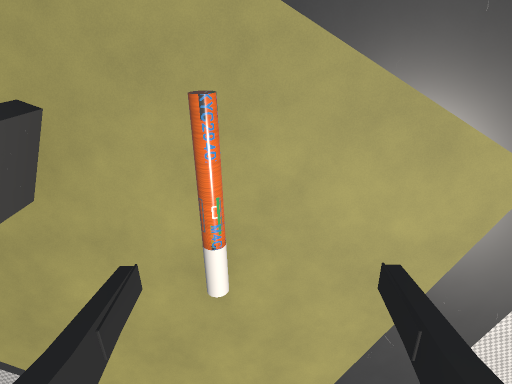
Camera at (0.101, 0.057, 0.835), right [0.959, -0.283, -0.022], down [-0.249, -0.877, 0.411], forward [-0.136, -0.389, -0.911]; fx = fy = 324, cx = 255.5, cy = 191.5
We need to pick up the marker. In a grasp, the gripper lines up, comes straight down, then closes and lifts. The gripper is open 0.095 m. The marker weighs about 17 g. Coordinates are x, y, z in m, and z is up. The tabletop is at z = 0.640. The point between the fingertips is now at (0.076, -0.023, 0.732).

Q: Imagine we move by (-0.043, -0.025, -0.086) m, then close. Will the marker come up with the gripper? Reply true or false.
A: true

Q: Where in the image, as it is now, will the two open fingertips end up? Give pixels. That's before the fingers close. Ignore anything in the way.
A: (141, 237) and (278, 236)
